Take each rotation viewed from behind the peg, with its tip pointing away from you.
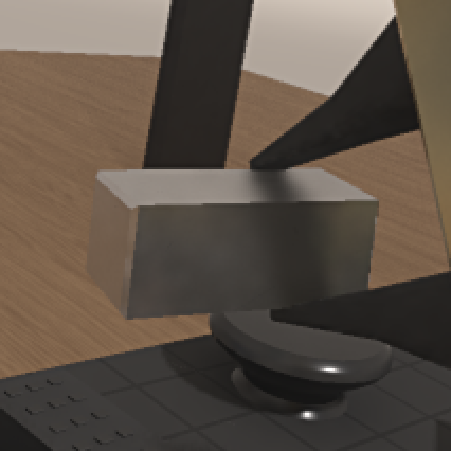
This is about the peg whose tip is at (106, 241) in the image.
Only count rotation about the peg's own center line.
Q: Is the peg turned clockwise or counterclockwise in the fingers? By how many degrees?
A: Counterclockwise, 31°
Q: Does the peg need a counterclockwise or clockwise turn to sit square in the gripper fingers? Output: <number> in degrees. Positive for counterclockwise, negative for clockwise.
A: -31
